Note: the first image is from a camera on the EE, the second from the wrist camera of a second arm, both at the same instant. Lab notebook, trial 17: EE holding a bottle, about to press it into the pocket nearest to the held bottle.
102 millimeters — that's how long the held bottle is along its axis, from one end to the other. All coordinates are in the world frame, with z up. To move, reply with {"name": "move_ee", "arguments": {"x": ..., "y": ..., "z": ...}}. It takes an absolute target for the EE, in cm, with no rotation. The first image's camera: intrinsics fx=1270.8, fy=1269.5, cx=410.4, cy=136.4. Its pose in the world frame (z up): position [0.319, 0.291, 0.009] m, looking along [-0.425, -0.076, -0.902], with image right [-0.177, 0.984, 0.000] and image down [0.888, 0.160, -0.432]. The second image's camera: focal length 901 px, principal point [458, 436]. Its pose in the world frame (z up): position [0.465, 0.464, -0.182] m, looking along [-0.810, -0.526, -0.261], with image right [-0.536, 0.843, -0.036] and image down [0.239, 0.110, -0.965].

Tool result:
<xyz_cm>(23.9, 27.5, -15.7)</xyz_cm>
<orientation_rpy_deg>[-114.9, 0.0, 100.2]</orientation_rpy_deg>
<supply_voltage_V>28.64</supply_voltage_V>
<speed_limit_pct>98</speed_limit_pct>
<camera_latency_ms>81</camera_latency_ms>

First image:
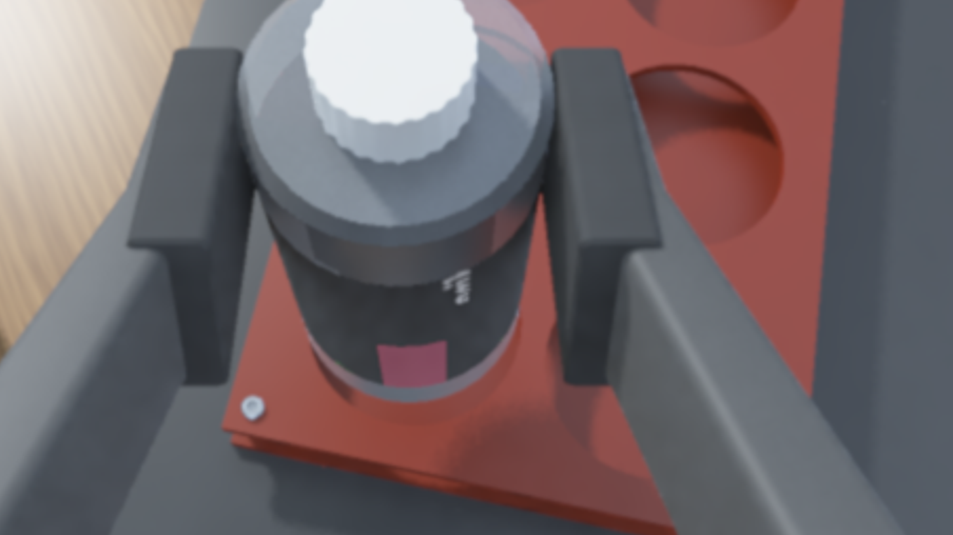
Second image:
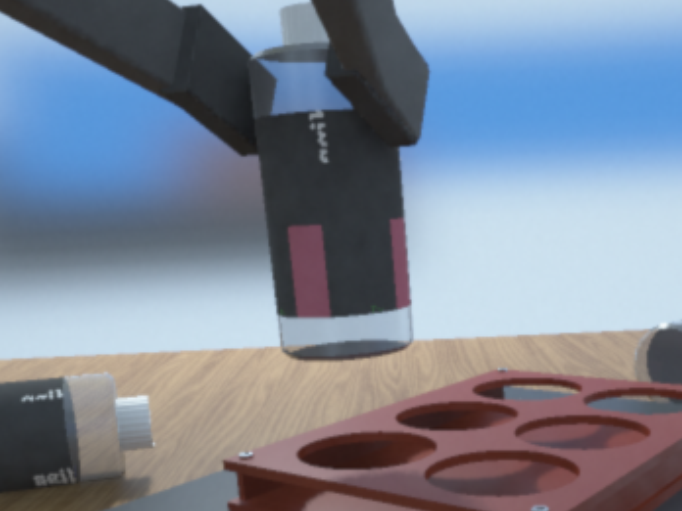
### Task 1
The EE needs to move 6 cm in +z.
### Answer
{"name": "move_ee", "arguments": {"x": 23.9, "y": 27.5, "z": -9.7}}
